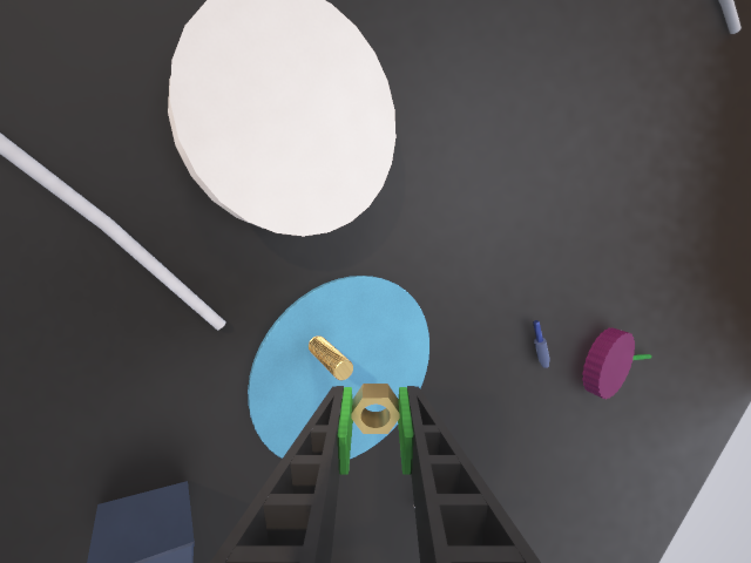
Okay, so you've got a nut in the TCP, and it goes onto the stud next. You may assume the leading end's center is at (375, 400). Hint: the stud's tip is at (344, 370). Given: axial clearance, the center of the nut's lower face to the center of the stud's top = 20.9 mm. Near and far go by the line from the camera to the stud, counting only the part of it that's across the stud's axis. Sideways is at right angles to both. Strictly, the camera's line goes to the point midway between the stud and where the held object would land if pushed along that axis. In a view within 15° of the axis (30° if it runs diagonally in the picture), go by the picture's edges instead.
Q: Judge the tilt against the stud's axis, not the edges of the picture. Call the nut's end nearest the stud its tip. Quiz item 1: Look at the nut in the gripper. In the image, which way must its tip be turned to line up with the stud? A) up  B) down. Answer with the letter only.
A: B
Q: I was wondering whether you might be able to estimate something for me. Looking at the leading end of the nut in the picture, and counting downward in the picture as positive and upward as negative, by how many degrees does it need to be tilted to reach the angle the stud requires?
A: +28°
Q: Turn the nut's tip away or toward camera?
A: toward
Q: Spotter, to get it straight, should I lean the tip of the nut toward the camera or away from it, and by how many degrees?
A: Toward the camera, 17°
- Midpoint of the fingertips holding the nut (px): (375, 404)
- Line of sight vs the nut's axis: 39 deg
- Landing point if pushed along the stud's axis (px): (344, 370)
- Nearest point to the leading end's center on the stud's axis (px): (375, 400)
